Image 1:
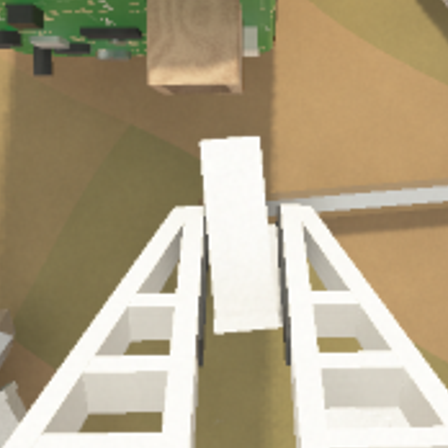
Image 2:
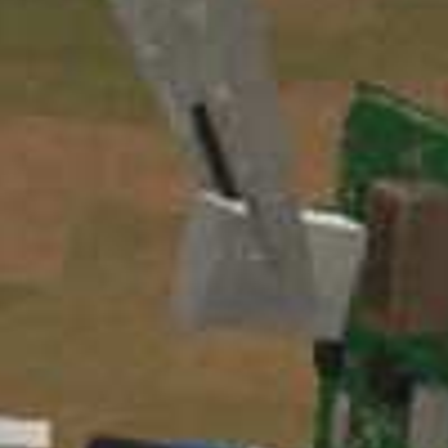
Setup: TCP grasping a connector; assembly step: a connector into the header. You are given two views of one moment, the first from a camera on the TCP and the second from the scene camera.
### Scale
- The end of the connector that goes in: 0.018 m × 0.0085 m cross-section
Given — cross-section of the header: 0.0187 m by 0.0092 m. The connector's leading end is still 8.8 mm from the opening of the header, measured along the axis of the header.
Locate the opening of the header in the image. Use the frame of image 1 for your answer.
[199, 89]
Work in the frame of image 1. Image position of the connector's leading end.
[230, 148]
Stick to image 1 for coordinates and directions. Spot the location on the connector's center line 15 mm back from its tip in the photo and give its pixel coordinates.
[239, 246]
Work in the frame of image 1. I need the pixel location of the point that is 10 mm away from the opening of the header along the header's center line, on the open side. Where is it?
[200, 156]
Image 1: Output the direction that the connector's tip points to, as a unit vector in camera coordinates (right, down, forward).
[-0.09, -0.99, 0.10]
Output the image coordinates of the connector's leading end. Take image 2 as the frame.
[341, 278]
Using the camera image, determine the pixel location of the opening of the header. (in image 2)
[379, 258]
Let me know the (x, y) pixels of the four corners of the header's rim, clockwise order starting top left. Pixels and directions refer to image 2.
[372, 194], [396, 207], [386, 322], [362, 308]
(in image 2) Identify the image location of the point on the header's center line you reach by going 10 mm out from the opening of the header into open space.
[323, 260]
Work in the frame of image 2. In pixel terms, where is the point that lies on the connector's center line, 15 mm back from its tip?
[261, 268]
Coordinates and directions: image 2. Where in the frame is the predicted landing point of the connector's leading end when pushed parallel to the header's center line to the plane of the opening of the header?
[390, 275]
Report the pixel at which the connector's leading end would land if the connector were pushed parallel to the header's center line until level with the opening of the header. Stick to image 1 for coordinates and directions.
[230, 90]
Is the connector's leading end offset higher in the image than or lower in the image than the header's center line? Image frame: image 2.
lower
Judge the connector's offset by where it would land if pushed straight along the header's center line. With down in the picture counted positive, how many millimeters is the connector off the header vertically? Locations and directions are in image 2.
3 mm
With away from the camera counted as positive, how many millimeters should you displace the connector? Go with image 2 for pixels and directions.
4 mm
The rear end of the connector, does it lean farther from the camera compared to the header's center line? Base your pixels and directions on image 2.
no
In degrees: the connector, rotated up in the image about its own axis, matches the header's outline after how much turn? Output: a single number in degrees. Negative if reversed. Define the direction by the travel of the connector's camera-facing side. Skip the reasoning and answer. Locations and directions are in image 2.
1.5
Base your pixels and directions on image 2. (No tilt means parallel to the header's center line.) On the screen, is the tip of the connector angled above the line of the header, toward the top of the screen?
No
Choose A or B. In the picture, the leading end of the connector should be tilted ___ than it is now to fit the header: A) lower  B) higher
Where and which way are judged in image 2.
B
